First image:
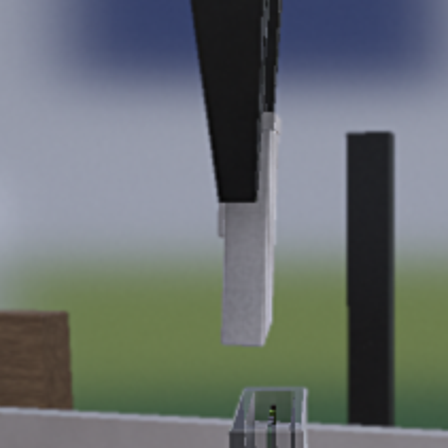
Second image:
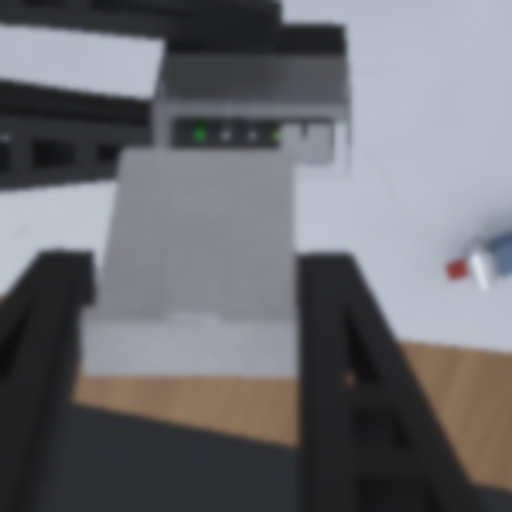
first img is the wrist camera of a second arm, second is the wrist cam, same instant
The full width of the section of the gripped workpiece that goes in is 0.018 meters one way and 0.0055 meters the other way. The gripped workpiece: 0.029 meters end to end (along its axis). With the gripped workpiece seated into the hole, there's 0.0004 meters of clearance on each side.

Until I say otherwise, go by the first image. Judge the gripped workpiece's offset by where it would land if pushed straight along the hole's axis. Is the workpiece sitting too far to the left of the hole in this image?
Yes
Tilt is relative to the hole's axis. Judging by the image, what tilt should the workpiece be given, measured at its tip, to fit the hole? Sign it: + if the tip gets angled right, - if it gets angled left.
3°
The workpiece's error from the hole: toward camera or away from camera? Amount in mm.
Toward camera, 4.0 mm.
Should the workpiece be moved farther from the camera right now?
Yes
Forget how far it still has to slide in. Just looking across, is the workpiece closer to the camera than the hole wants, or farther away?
closer
